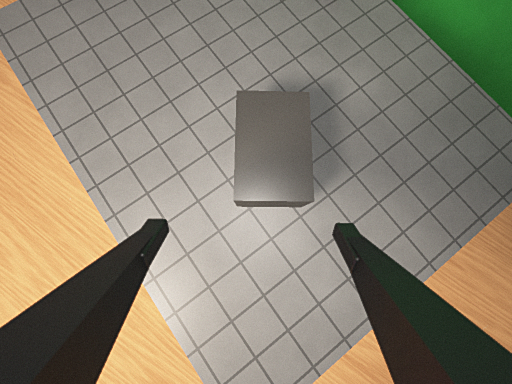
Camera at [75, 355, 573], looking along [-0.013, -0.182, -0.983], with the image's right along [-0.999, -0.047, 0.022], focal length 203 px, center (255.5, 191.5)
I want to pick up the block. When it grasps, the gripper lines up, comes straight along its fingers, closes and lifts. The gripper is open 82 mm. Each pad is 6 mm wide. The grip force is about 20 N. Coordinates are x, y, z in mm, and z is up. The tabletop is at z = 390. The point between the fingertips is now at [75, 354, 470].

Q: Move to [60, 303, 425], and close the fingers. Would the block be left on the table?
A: No.

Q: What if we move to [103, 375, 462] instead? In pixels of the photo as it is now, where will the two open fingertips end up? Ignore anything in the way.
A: [113, 264] and [273, 267]
